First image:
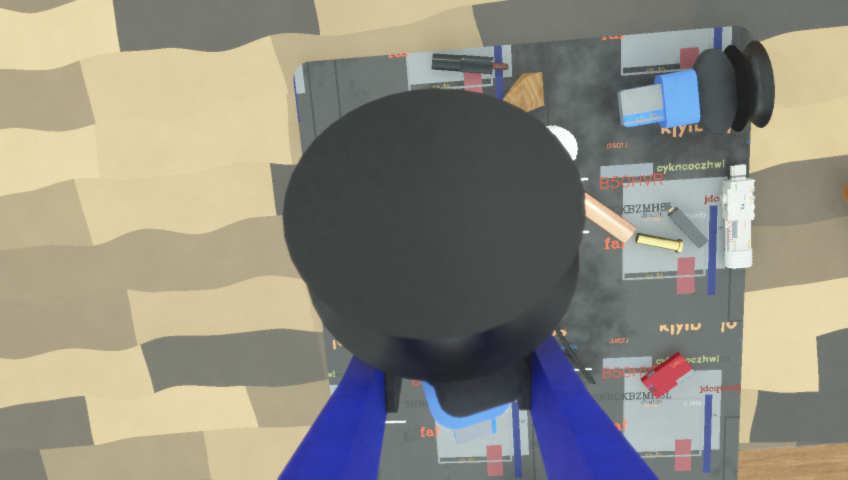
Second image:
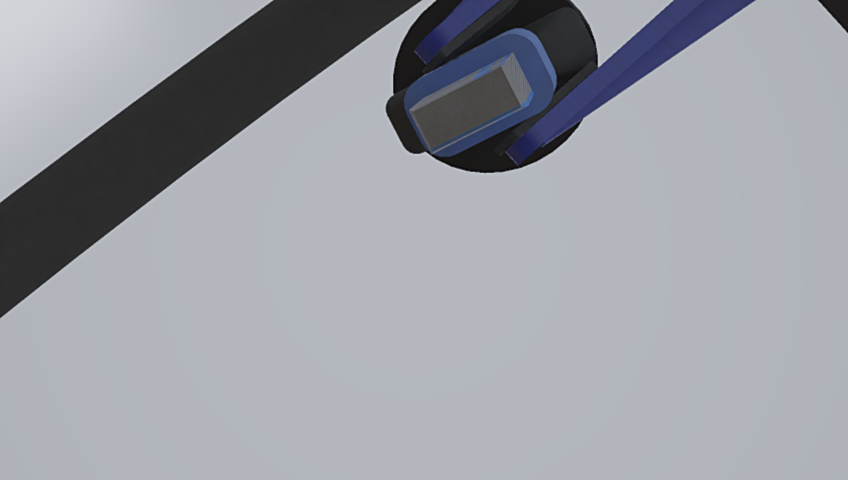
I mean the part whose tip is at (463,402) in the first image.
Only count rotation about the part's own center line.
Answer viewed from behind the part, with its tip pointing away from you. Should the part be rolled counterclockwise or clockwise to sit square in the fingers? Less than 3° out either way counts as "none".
Clockwise
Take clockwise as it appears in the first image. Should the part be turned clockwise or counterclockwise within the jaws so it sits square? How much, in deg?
Clockwise, 16°
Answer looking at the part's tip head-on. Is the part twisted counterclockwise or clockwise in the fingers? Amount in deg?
Clockwise, 16°
